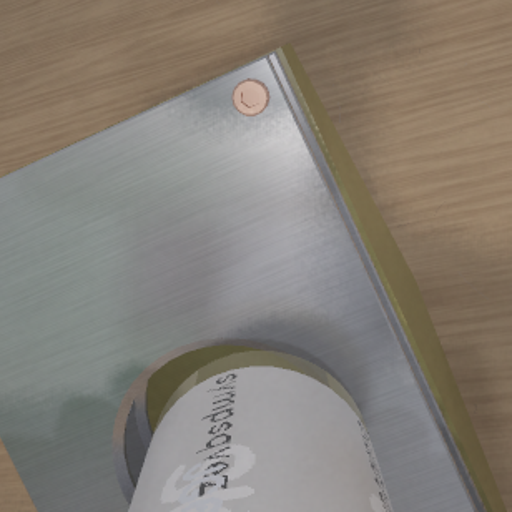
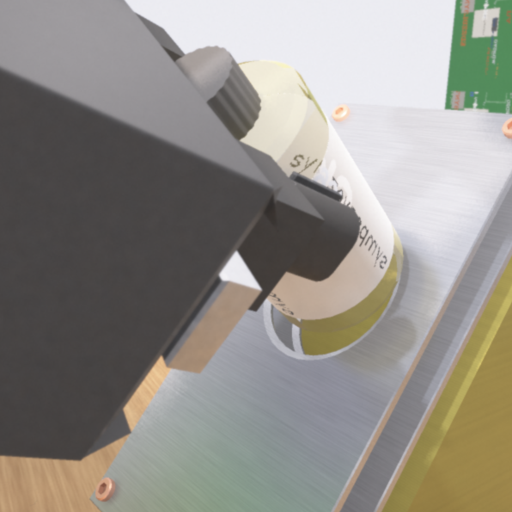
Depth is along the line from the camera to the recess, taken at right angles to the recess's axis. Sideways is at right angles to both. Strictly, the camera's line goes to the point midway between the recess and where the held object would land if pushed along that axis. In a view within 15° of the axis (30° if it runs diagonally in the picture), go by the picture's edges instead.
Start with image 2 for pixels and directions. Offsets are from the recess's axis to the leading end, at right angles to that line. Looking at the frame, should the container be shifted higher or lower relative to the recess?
Lower
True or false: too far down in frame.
False
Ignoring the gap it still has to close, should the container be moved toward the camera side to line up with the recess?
No
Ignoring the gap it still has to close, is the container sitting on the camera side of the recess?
Yes
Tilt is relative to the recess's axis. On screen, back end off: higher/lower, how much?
Higher, 5°
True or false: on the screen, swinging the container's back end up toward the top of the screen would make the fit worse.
True
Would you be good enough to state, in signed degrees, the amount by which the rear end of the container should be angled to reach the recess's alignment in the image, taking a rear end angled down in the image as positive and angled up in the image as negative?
+5°
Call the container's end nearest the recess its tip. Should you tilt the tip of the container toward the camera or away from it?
toward
